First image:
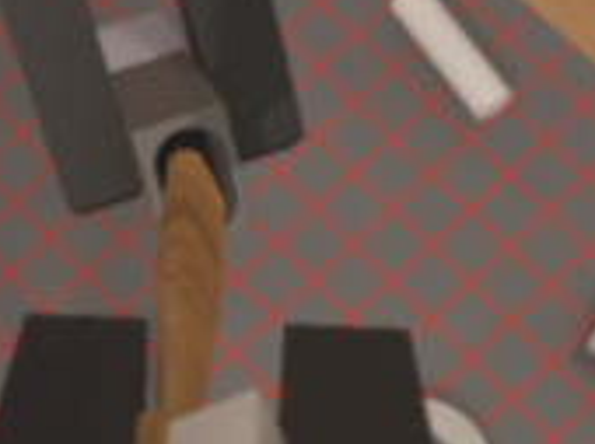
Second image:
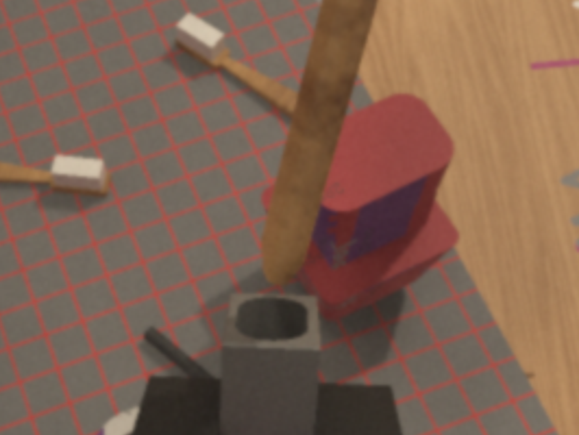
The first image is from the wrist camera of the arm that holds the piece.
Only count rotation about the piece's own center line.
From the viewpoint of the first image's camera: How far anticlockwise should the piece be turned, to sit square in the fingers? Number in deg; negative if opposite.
-28
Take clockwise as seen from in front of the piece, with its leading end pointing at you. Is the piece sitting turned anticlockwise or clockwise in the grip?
Clockwise
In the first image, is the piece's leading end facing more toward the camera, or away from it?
Away
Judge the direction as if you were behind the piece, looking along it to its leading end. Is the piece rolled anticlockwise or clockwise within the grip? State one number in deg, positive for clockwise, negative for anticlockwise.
-28
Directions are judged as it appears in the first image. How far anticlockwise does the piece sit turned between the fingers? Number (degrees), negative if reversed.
+28
